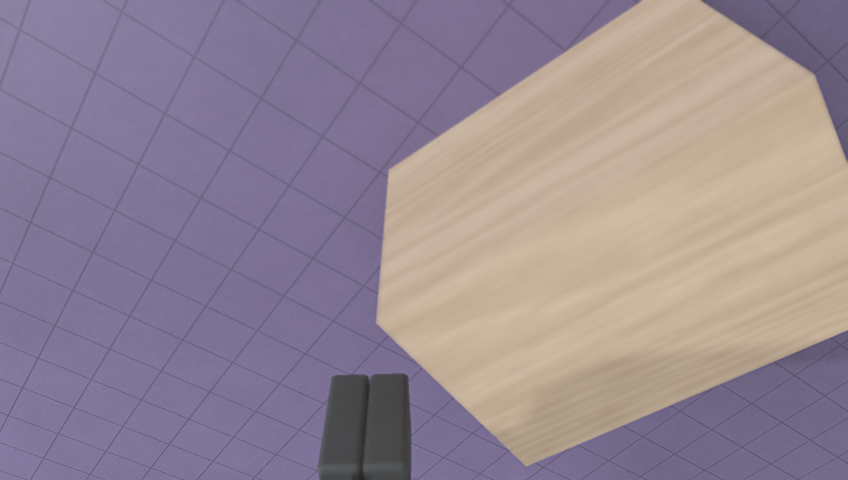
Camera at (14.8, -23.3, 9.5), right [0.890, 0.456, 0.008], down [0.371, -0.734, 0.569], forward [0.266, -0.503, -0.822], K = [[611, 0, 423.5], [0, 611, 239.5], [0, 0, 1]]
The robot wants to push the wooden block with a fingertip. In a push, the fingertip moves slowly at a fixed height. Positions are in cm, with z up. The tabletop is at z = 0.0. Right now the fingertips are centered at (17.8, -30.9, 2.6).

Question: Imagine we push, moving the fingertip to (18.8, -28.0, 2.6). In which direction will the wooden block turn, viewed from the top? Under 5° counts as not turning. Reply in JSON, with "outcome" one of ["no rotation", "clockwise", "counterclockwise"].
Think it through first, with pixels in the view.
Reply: The push goes from (373, 406) to (514, 313).
In the view, it goes mostly right.
The center of mass is at (598, 226). Projected to the push's height, it's at (609, 252).
The push's line passes through the center of mass.
Pushing right, through the center of mass, slides it with almost no turn.
Answer: {"outcome": "no rotation"}

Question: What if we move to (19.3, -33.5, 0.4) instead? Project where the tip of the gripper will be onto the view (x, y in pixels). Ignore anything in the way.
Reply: (390, 414)

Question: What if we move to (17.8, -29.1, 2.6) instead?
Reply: (420, 338)
